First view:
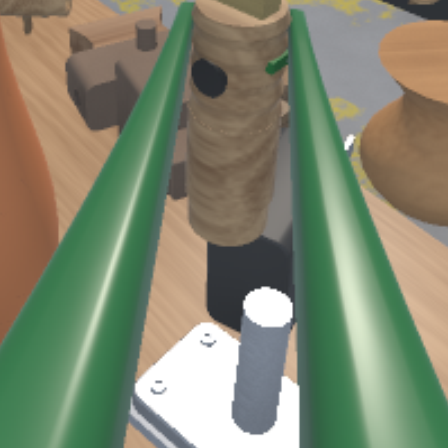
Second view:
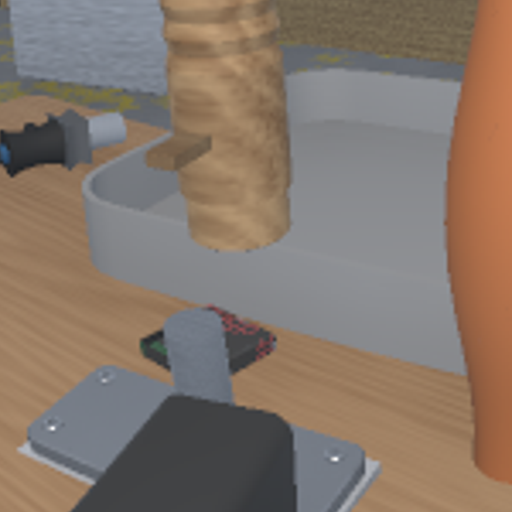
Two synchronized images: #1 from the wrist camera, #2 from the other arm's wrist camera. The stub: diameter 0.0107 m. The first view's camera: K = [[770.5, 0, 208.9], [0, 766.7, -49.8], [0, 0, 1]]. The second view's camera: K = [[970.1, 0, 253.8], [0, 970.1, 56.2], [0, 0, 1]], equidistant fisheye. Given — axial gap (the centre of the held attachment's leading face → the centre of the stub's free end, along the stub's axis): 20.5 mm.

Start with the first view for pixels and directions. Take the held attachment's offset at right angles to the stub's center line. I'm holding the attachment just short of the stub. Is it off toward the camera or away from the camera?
It's off away from the camera.

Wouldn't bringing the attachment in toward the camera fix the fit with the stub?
Yes

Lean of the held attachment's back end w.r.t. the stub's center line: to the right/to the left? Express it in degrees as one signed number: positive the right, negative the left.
-1

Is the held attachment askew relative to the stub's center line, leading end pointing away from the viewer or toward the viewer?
away

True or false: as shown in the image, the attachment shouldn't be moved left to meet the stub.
True

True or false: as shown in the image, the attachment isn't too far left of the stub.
False
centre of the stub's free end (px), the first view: [268, 307]
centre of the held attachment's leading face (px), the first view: [227, 216]
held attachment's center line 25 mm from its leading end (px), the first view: [234, 122]
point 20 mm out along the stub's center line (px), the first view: [278, 235]
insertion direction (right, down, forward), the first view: [-0.07, 0.93, 0.37]
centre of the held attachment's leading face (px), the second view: [240, 228]
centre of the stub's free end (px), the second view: [192, 324]
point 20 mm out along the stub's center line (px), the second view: [176, 229]
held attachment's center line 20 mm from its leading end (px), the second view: [229, 116]
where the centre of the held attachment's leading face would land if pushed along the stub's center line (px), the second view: [253, 328]
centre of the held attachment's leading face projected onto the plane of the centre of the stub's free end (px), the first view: [220, 289]
